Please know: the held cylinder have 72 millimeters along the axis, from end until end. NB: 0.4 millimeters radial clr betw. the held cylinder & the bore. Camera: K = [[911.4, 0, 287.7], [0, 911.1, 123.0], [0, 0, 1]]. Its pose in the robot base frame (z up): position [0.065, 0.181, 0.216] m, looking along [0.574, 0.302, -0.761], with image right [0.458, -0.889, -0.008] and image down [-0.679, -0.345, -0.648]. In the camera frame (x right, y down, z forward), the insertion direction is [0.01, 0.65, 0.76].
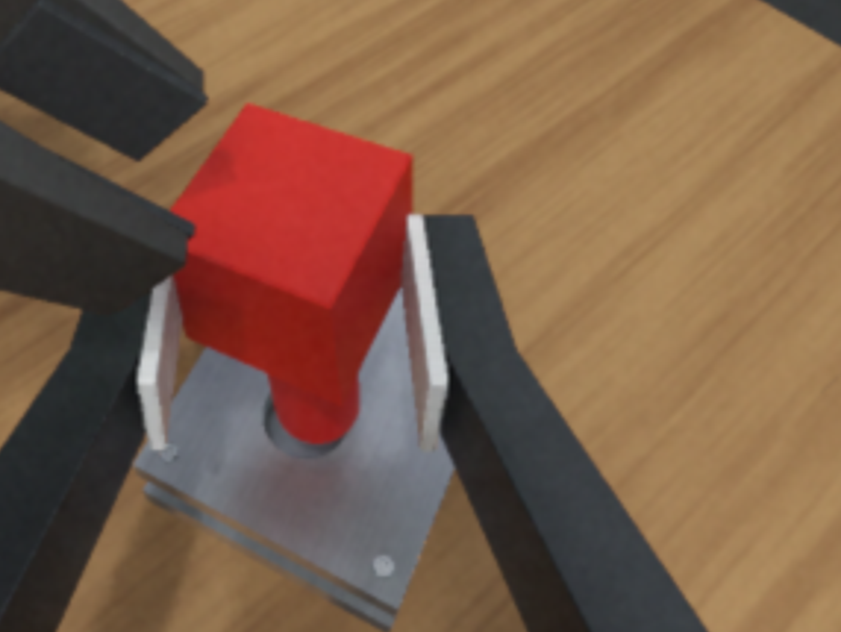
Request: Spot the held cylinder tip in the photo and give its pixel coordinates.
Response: (317, 401)
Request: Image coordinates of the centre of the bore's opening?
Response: (306, 415)
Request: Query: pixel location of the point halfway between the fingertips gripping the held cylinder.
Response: (293, 249)
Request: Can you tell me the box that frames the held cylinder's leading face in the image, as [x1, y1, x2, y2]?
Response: [275, 362, 360, 443]
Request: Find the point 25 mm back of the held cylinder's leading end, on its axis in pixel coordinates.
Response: (308, 344)
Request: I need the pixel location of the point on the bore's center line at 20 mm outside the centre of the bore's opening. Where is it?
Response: (306, 375)
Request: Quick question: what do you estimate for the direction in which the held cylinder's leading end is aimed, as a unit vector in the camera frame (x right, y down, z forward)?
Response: [0.10, 0.67, 0.74]
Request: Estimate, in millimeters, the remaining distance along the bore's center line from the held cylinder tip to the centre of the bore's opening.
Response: 7.1 mm
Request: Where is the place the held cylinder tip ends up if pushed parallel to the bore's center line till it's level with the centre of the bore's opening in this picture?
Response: (317, 415)
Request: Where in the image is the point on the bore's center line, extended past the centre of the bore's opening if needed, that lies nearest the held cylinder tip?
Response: (306, 401)
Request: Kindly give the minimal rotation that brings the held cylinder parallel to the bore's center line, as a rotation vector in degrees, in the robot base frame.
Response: [5, 1, 0]
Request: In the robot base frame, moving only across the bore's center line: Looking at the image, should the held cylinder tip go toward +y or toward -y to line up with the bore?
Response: +y
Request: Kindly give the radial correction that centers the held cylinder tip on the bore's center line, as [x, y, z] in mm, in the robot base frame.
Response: [-1.1, 2.1, 0.0]
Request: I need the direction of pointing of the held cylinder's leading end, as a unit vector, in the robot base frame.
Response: [0.01, -0.09, -1.00]
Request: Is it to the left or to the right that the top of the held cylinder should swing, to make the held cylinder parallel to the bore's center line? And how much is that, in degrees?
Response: 5° right
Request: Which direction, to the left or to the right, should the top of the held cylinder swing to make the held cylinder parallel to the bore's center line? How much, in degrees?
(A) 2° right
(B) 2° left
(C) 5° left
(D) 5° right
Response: D
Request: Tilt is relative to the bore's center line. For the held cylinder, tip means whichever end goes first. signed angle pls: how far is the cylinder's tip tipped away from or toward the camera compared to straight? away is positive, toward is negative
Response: -2°
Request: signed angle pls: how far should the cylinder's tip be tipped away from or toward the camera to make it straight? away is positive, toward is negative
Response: +2°
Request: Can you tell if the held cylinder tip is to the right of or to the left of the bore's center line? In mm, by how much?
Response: 2.4 mm right
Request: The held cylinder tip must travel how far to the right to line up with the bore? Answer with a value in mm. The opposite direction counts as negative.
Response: -2.4
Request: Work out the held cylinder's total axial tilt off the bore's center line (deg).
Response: 5
